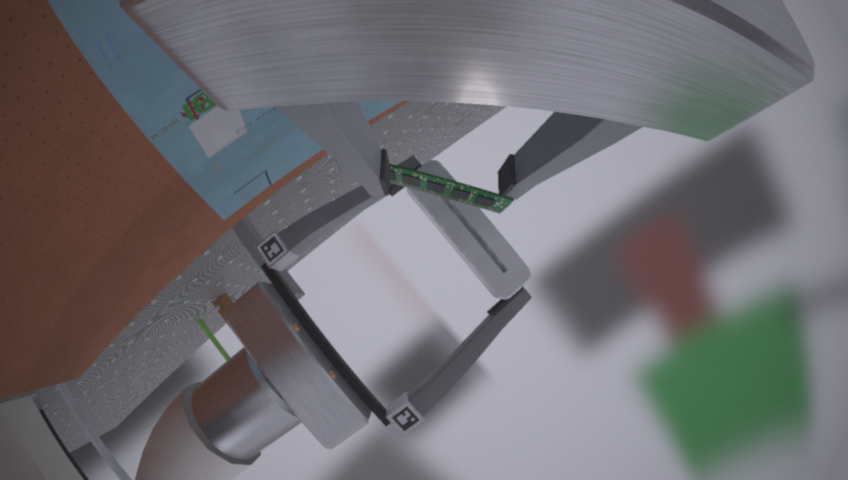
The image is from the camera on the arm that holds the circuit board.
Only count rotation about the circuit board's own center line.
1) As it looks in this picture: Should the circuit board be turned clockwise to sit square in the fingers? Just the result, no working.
no
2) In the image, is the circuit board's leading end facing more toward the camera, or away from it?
away
